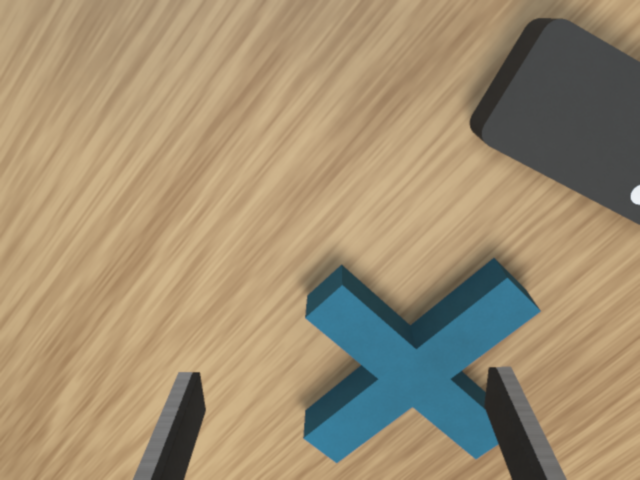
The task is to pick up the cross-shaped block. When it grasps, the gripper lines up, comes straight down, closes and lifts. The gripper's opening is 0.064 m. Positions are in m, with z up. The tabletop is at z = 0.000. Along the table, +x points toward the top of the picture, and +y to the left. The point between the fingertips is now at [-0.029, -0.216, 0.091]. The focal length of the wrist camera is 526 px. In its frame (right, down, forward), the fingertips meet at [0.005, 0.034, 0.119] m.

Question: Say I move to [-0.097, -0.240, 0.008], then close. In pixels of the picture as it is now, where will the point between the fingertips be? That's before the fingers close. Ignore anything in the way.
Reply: [393, 388]

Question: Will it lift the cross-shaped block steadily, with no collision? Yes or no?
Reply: No

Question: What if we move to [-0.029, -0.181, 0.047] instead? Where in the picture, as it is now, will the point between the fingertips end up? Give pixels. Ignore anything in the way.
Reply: [225, 290]

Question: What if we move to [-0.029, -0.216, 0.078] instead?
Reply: [342, 356]

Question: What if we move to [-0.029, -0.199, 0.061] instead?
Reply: [280, 316]

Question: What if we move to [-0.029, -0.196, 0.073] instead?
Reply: [263, 340]

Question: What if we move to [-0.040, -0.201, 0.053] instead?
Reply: [288, 332]

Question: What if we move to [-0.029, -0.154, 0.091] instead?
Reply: [71, 384]

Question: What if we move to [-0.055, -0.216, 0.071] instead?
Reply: [340, 415]
